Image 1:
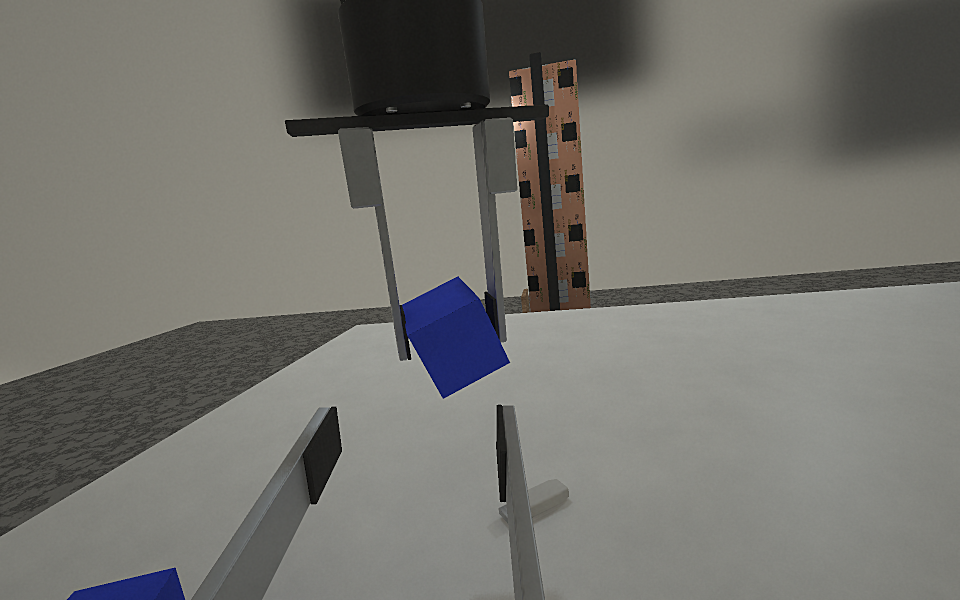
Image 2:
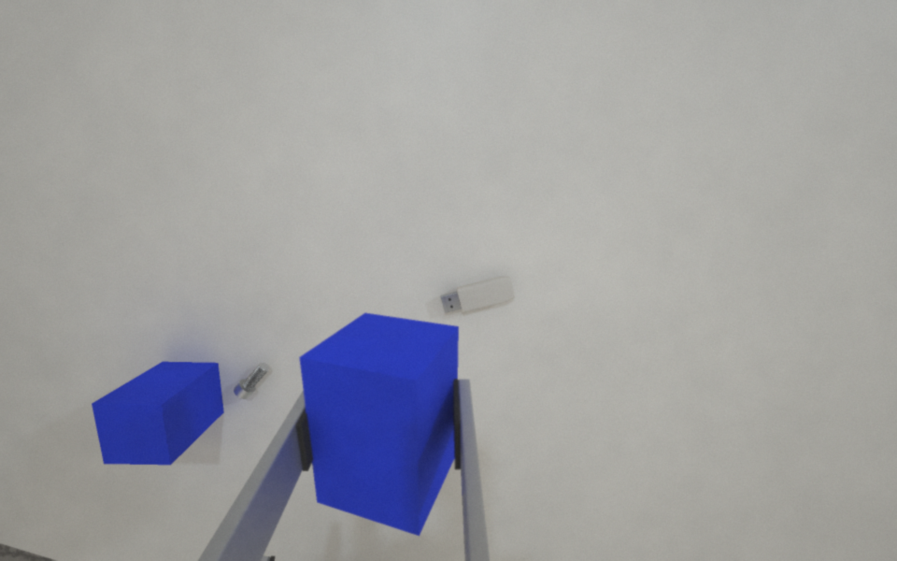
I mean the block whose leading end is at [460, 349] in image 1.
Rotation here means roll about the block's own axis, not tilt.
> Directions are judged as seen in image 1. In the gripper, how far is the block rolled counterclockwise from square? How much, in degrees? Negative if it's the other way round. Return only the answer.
19
